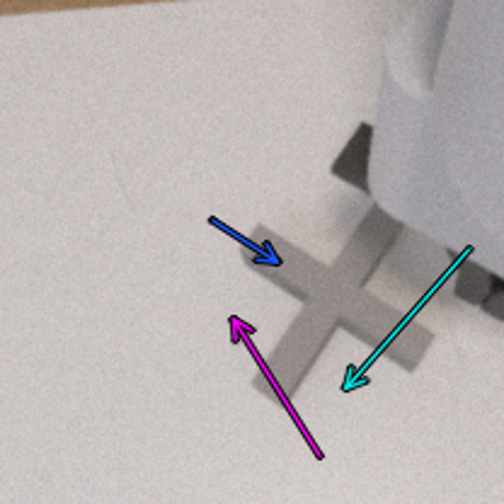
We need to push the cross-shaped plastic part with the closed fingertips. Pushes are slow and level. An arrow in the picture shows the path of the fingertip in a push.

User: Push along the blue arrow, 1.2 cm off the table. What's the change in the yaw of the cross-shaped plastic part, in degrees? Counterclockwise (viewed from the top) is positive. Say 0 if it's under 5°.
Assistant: 0
